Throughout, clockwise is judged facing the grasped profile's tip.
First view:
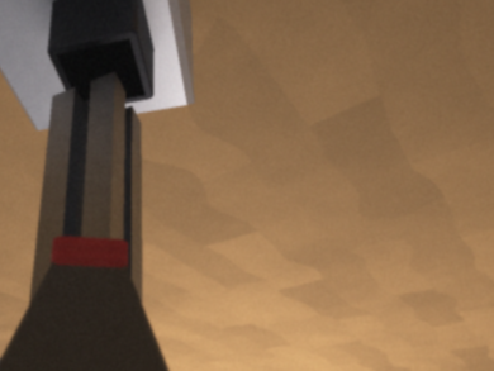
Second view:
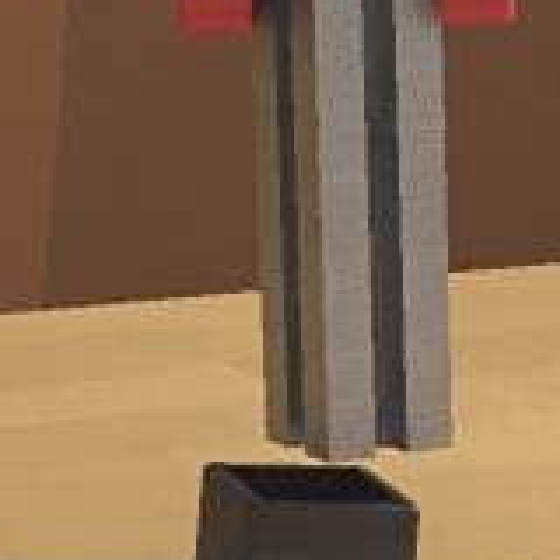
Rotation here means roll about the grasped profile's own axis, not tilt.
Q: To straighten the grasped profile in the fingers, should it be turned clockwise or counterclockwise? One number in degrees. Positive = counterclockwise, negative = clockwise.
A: +28

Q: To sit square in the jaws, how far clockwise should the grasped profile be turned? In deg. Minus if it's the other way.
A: -28
